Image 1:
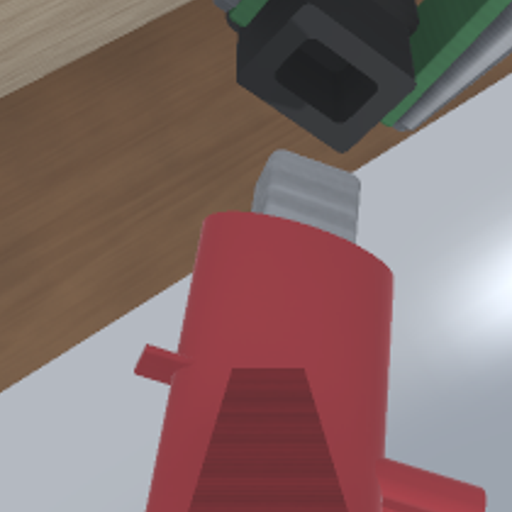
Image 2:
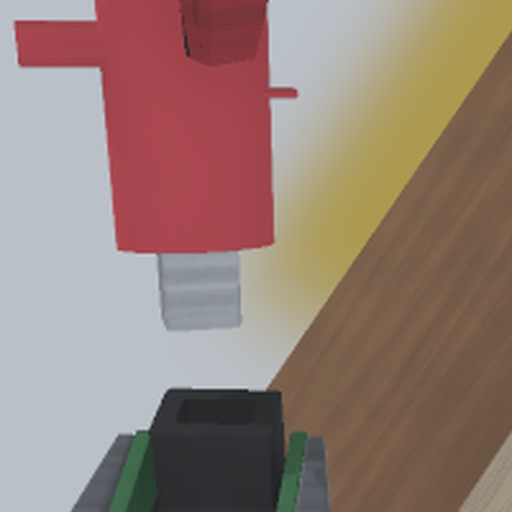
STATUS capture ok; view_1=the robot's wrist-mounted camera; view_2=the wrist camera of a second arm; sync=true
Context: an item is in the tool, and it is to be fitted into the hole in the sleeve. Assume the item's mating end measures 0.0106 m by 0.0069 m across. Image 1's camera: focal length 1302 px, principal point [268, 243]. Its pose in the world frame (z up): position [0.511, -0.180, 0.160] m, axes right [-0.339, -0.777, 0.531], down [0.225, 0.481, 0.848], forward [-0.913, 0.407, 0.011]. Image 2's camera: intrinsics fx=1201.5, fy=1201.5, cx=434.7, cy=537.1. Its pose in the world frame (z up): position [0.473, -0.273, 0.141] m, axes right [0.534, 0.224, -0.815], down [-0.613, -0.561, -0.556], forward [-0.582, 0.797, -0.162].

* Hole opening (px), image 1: [326, 81]
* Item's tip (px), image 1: [308, 181]
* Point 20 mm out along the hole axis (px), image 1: [332, 188]
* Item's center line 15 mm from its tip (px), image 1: [295, 280]
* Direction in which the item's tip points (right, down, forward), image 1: [0.11, -0.72, 0.69]
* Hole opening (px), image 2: [216, 411]
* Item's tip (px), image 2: [201, 323]
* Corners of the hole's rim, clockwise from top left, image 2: [183, 398], [258, 400], [251, 425], [173, 423]
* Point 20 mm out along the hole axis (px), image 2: [202, 279]
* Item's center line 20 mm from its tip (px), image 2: [193, 178]
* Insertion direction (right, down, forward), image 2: [-0.01, 0.82, 0.58]
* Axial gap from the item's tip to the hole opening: 10.7 mm
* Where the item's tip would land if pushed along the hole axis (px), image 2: [209, 390]
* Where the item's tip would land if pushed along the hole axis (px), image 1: [306, 126]
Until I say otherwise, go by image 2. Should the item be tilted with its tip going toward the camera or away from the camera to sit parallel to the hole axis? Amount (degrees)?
8 deg away
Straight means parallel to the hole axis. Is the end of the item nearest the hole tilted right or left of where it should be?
left
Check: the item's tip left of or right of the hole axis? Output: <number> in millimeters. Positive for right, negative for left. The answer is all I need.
-0.8
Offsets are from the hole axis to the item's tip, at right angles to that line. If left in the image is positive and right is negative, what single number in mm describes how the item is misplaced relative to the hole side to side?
+0.8 mm
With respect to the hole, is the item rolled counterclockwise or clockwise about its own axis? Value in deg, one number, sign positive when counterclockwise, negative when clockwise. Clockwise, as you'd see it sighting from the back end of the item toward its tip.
19
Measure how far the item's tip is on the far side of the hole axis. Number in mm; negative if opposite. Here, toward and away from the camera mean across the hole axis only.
6.5
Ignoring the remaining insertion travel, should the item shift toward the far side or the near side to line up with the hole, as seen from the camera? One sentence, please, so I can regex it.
It should shift toward the near side.
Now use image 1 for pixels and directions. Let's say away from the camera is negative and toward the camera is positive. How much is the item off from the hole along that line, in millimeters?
-6.0 mm
